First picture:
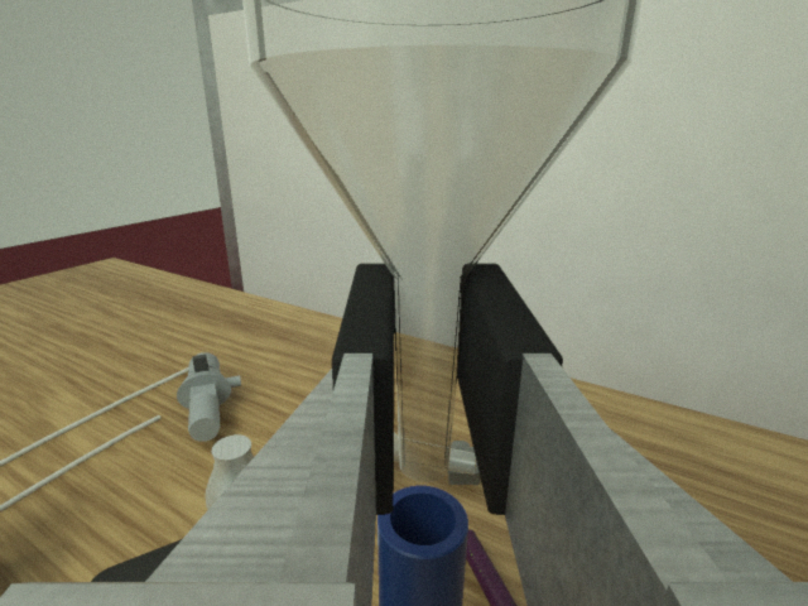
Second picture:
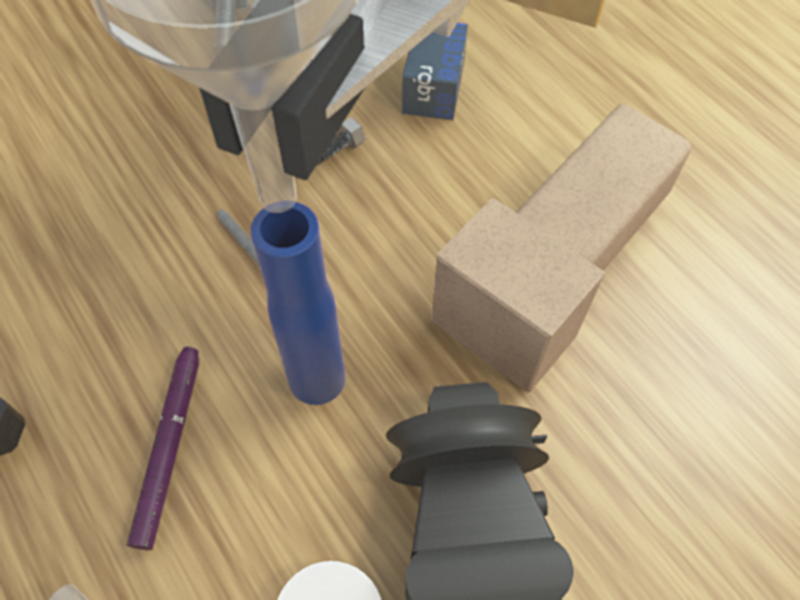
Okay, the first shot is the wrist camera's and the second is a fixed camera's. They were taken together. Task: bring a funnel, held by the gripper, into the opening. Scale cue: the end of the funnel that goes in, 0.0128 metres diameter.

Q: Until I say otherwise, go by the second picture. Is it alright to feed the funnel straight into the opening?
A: Yes. It's lined up and straight, so push it straight in.
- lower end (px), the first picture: [424, 464]
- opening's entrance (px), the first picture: [422, 517]
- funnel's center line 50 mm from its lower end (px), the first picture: [430, 225]
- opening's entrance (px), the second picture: [284, 227]
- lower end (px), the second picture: [278, 197]
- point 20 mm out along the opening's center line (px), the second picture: [275, 185]
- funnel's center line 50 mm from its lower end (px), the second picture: [248, 61]
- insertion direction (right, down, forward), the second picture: [0.00, 0.49, 0.87]
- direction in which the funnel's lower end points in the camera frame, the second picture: [0.00, 0.49, 0.87]
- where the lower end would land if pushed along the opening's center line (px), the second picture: [284, 227]
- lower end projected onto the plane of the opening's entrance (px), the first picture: [422, 517]

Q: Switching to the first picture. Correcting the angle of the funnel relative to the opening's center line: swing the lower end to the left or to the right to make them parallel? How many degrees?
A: 0°
